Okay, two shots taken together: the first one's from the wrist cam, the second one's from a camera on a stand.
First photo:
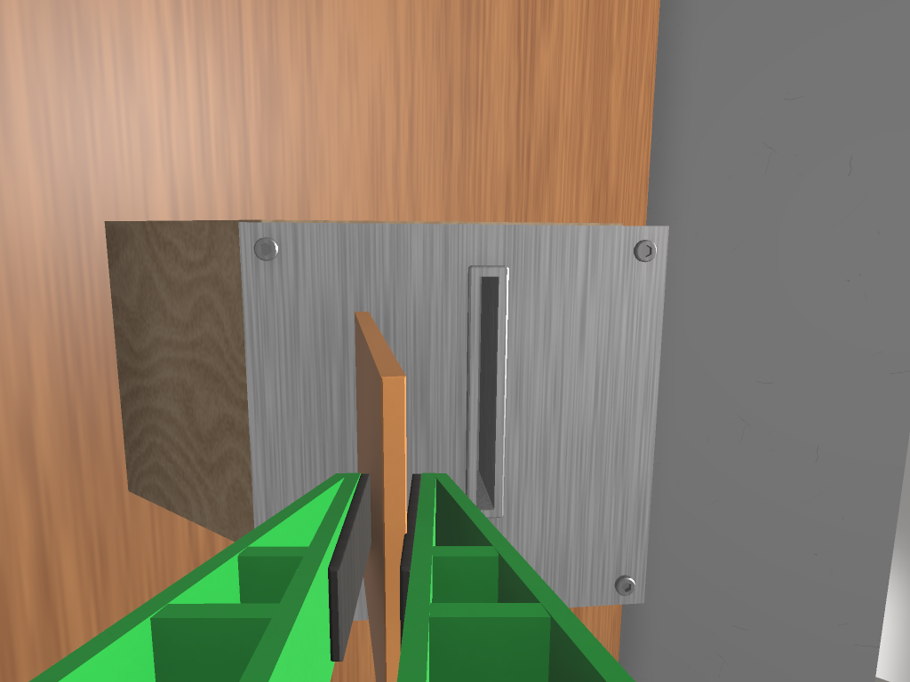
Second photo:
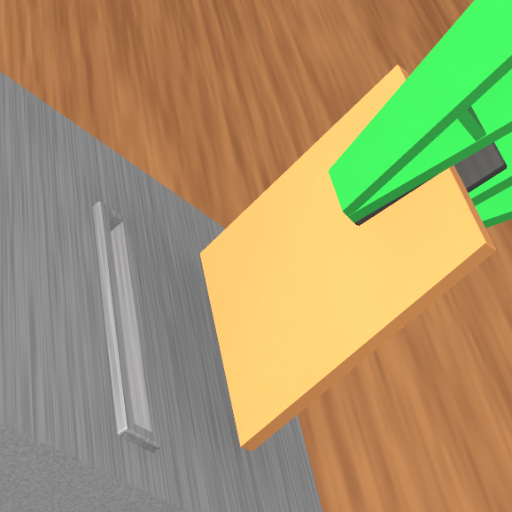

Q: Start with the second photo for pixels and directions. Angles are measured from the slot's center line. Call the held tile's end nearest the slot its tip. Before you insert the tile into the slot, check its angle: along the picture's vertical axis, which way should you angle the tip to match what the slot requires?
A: Up
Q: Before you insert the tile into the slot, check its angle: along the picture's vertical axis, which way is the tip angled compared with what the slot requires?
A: Down
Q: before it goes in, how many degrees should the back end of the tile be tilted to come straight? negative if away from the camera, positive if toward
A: -4°
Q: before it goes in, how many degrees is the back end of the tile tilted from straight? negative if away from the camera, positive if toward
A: +4°
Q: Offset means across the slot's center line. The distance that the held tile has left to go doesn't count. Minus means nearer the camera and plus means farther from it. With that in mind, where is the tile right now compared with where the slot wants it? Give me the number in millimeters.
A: +23.1 mm
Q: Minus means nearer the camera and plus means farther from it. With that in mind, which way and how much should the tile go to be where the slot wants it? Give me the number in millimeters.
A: -23.1 mm
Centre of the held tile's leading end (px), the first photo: (363, 430)
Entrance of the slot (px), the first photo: (487, 397)
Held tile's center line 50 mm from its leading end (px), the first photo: (386, 539)
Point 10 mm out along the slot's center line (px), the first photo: (495, 409)
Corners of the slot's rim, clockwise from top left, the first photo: (479, 276), (498, 276), (494, 509), (476, 510)
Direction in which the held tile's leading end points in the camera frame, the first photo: [-0.21, -0.17, 0.96]
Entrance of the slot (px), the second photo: (128, 311)
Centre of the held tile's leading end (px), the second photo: (223, 344)
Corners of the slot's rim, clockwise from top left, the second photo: (107, 211), (123, 221), (152, 432), (134, 423)
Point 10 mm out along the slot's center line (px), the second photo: (166, 281)
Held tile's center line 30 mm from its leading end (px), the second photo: (324, 253)
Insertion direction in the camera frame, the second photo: [-0.73, 0.59, 0.34]
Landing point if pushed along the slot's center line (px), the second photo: (222, 345)
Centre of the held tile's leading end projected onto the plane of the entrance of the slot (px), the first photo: (363, 429)
